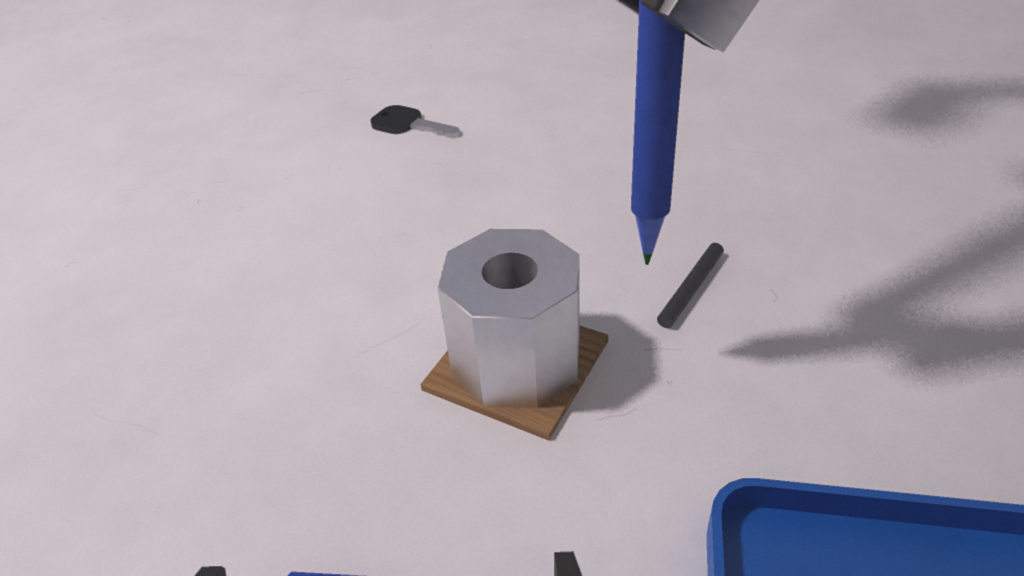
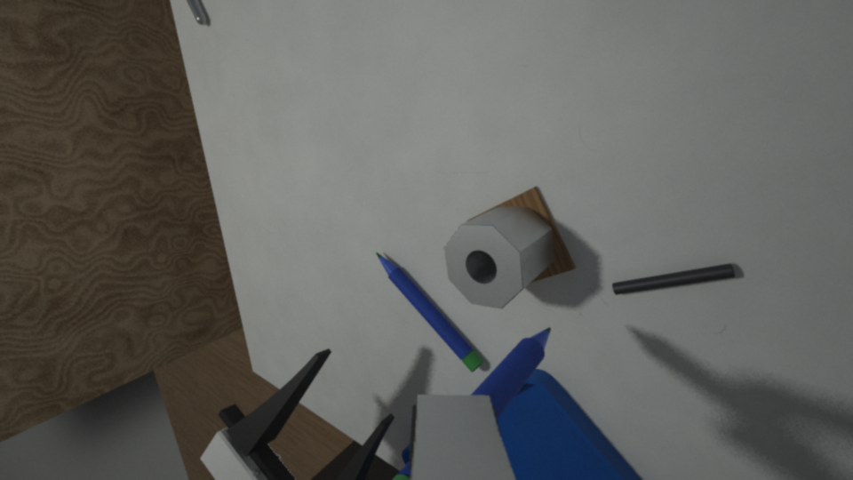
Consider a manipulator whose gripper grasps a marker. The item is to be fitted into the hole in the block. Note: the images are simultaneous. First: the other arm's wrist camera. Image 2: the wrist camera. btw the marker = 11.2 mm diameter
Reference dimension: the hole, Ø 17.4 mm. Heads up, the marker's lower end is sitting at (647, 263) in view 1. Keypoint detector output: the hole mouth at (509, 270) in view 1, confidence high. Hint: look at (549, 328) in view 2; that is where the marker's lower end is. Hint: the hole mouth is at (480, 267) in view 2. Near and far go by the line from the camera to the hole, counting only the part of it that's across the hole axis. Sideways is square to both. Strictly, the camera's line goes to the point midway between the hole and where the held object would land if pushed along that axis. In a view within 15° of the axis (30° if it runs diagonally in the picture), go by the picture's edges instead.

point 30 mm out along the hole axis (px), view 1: (503, 188)
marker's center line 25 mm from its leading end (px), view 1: (651, 194)
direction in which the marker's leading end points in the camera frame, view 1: [0.07, 0.76, 0.65]
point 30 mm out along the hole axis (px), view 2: (445, 290)
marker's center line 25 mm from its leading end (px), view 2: (526, 355)
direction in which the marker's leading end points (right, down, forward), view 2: [0.61, -0.26, 0.75]
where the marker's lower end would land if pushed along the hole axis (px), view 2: (549, 328)
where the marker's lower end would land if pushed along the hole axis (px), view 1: (647, 264)
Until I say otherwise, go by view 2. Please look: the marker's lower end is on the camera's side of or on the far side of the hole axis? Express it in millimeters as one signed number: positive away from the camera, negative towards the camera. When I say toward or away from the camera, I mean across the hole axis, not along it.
-5.2
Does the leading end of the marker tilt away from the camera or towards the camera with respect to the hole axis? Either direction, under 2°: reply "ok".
ok
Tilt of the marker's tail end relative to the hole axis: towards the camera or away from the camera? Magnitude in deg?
1° towards
